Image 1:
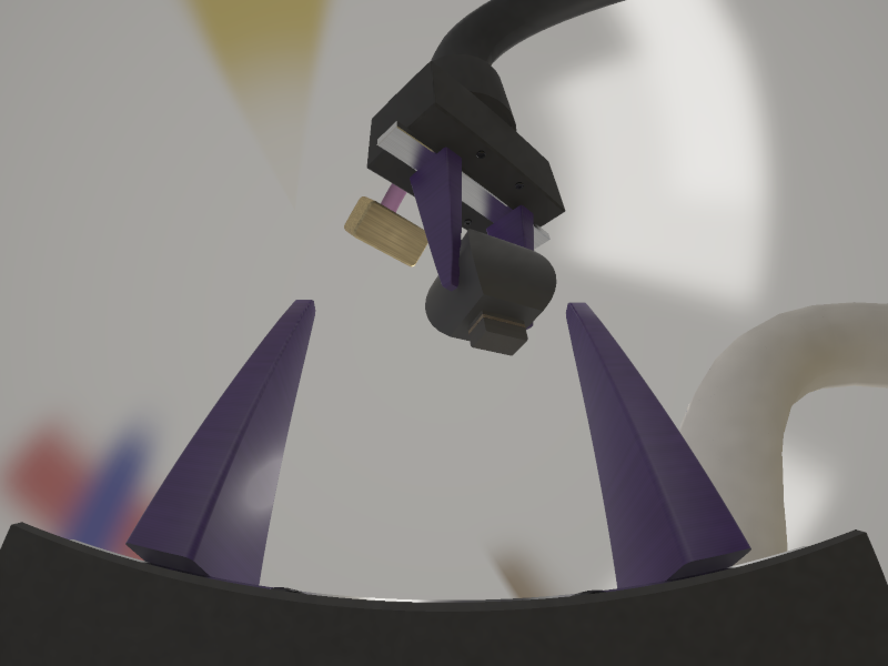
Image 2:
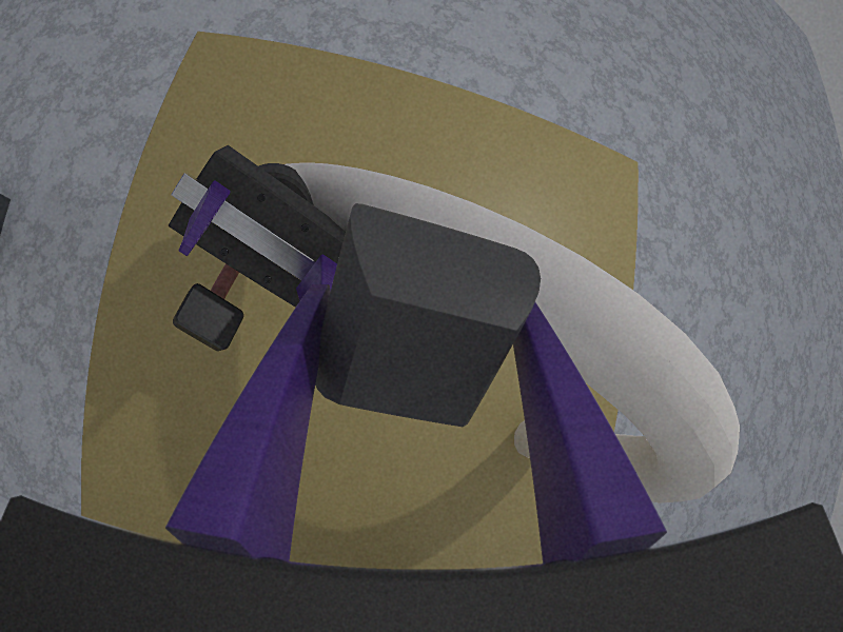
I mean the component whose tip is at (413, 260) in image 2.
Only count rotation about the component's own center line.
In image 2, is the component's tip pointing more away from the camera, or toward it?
away

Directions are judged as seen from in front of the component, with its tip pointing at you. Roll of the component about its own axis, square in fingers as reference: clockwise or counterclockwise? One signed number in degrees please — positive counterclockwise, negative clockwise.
17.4

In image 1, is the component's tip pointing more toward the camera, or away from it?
toward

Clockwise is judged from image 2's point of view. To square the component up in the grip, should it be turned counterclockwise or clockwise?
counterclockwise
